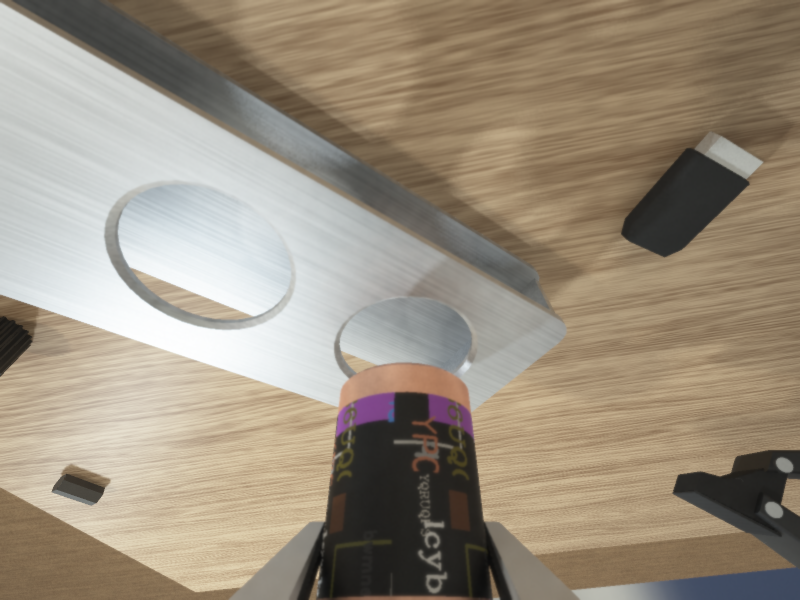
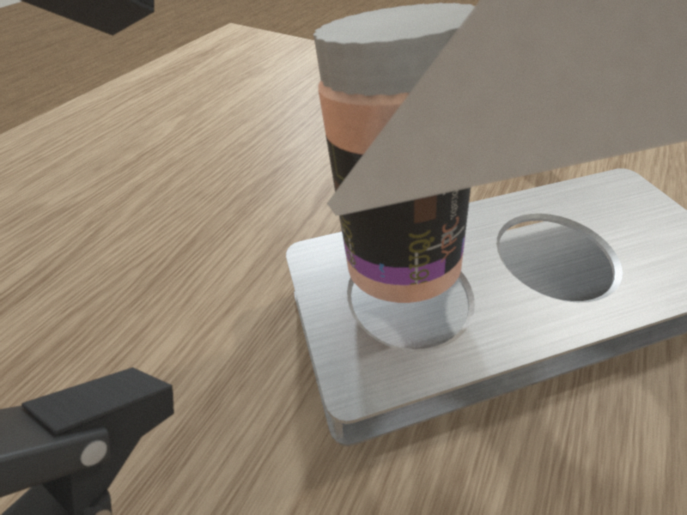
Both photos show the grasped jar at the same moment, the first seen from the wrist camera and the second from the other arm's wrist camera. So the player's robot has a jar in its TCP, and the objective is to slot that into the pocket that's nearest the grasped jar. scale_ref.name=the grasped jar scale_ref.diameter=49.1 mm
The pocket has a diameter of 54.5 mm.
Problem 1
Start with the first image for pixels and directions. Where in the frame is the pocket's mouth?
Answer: (406, 352)

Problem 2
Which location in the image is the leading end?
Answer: (404, 392)

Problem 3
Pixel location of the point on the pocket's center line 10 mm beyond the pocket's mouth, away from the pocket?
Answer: (407, 371)

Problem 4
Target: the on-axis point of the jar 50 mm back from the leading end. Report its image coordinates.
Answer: (404, 543)

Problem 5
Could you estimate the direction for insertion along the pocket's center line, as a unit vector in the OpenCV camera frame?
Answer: [-0.04, -0.64, 0.77]

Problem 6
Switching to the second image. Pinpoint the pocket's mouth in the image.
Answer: (409, 293)

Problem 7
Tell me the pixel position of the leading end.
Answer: (403, 263)

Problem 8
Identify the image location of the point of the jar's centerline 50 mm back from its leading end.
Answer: (400, 159)

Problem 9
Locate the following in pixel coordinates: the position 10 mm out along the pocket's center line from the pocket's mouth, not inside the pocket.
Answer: (412, 280)

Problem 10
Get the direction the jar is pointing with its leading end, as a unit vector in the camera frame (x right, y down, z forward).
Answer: [0.13, 0.74, 0.66]

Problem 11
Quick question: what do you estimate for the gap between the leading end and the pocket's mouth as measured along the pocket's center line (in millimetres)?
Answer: 15.2 mm

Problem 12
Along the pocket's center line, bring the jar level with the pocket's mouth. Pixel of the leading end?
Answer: (399, 283)

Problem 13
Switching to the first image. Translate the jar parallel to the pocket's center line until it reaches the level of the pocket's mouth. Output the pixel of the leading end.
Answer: (402, 362)

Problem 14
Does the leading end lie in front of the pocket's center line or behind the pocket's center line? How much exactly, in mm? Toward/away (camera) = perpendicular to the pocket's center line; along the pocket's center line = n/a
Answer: Behind, 6.4 mm

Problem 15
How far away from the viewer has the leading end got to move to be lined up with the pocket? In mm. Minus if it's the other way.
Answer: -6.4

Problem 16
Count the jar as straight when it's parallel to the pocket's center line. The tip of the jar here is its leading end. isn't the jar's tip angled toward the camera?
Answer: yes

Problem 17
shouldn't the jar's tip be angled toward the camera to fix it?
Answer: no

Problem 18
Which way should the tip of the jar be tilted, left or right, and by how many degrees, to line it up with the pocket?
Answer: Left, 3 degrees

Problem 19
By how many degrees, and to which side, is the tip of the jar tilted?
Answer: 3° to the right

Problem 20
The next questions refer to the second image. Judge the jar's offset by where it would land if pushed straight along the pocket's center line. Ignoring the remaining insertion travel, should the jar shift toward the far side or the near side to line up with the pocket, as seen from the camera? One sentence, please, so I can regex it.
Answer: It should shift toward the near side.
